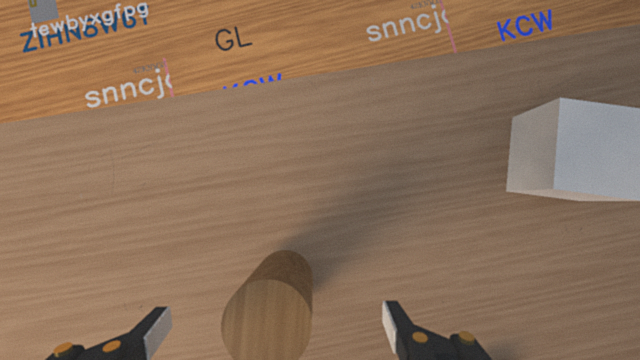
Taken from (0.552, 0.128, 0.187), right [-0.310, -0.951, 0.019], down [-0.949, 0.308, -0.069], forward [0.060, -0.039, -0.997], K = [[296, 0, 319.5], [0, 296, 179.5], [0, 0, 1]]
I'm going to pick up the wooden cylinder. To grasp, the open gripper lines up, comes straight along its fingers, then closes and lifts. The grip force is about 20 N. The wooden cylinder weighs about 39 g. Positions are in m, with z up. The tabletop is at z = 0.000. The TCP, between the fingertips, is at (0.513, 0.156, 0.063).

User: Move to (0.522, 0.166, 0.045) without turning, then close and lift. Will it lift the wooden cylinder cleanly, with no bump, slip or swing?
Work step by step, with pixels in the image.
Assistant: Open fingertips: (163, 289) and (346, 284)
Their height above the table: 0.045 m
Way in: clear.
The fingers overlap it by 0.025 m from their tips.
Width at the pads: 0.035 m
Once gripped, the pads press on it about 5° from head-on.
Weight: about 39 g
Center of mass: (277, 296)
The pads can hold that.
Answer: Yes

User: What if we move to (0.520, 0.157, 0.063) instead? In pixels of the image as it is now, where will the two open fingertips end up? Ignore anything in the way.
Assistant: (164, 301) and (374, 295)

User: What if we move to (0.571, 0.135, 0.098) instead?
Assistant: (129, 147) and (413, 143)
